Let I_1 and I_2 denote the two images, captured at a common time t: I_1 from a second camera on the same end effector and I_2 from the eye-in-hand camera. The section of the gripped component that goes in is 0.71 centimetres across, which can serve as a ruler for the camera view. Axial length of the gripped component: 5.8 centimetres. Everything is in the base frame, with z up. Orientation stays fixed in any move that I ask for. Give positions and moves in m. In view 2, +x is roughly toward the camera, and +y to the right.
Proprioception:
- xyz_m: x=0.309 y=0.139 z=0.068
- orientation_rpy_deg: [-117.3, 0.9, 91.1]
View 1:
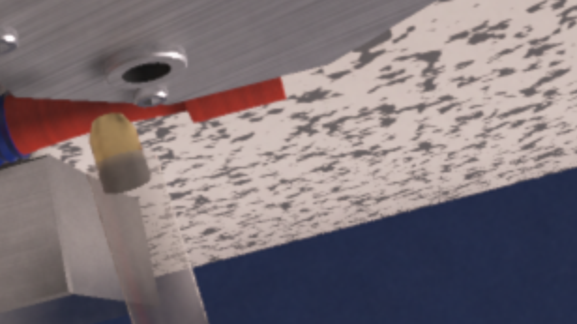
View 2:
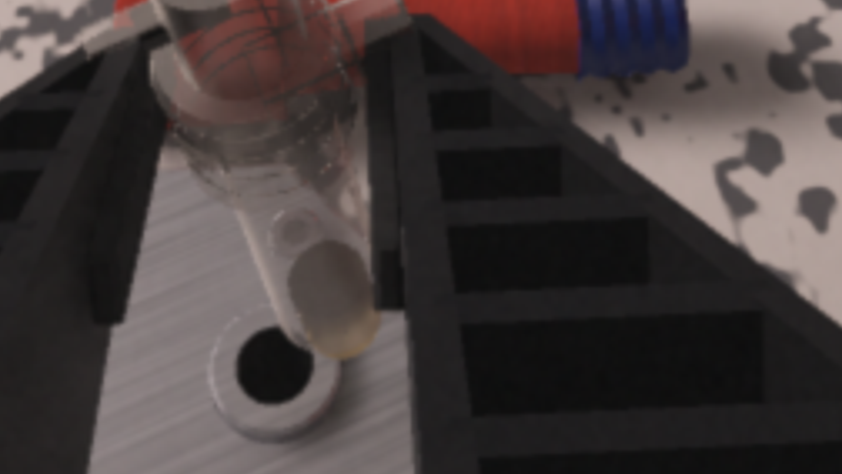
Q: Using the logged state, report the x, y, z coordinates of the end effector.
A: x=0.309 y=0.139 z=0.068
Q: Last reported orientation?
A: [-117.3, 0.9, 91.1]
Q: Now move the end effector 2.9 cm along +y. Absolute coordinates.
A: x=0.309 y=0.168 z=0.068
